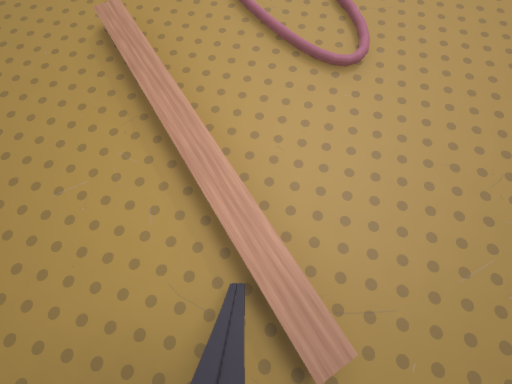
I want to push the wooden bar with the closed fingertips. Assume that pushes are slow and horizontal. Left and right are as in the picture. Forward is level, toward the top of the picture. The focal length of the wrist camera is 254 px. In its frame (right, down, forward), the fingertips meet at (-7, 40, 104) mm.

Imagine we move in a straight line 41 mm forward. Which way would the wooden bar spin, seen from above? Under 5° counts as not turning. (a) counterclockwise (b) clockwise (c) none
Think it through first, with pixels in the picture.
The push goes from (237, 289) to (240, 196).
In the picture, it goes mostly up.
The center of mass is at (189, 136).
The push's line passes right of the center of mass.
Pushing up, right of the center of mass, turns it counterclockwise.
Answer: a
